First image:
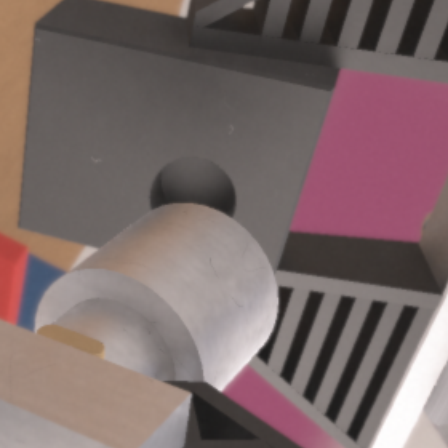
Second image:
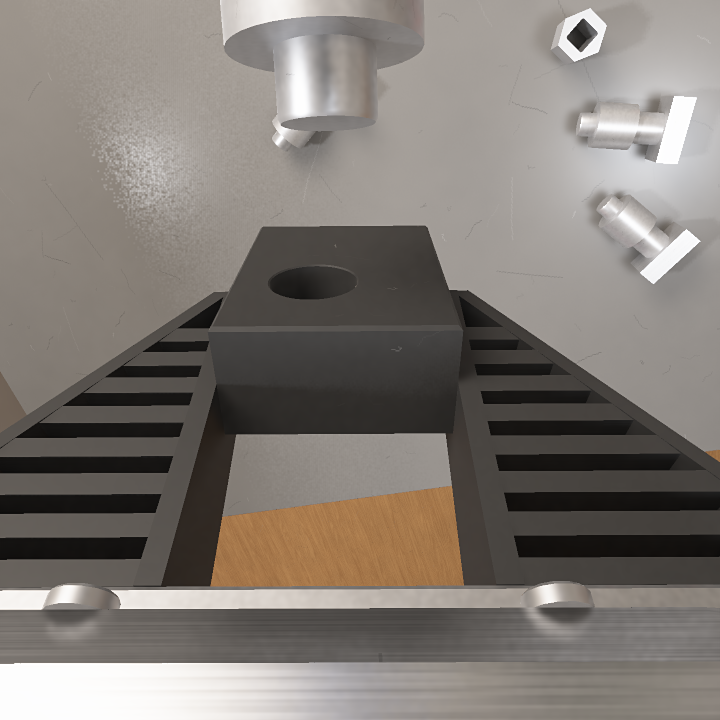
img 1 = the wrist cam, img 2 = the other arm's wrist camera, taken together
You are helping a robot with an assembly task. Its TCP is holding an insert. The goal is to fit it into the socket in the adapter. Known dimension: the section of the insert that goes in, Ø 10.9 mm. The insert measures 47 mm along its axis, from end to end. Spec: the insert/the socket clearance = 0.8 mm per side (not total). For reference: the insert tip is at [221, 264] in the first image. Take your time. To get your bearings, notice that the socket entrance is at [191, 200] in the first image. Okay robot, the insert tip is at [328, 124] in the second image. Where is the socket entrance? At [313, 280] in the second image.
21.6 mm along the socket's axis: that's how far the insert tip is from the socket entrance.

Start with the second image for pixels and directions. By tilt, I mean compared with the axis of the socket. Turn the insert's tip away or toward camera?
away
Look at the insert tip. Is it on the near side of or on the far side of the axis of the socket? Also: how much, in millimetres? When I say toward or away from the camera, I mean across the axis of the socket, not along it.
8.0 mm to the near side
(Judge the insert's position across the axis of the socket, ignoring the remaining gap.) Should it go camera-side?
No.
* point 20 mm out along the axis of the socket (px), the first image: [159, 266]
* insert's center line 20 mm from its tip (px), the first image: [139, 339]
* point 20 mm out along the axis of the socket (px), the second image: [305, 129]
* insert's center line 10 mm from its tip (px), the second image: [323, 21]
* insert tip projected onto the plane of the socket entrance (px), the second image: [334, 303]
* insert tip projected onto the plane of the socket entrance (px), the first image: [250, 191]
